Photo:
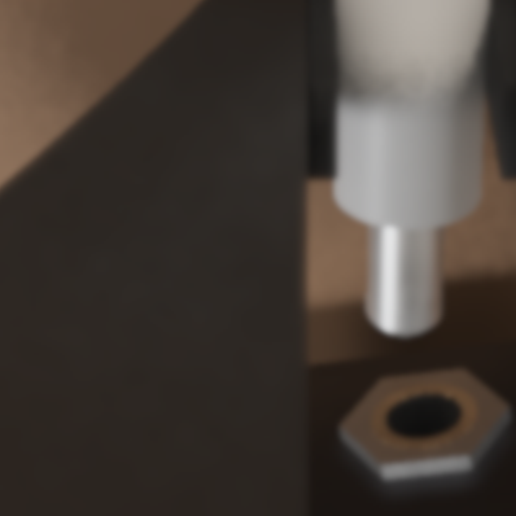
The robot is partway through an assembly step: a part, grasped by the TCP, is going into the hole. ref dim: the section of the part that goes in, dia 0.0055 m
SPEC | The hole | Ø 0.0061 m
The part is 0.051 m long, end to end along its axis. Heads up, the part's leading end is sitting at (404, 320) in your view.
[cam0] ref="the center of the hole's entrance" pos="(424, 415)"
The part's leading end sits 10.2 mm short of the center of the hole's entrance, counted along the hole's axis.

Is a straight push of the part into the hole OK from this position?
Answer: No. Tilt the part's back end 9.2° left, pivoting on its leading end. Shift the part 2.4 mm farther from the camera. Then guide it straight in.

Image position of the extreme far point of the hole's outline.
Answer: (420, 393)

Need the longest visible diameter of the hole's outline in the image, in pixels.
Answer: 79 px

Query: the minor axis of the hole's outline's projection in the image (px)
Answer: 46 px

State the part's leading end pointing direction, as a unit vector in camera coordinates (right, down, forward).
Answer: [0.00, 0.91, 0.41]

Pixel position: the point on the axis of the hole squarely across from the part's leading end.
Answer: (405, 303)

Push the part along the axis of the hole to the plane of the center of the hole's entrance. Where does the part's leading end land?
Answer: (423, 434)
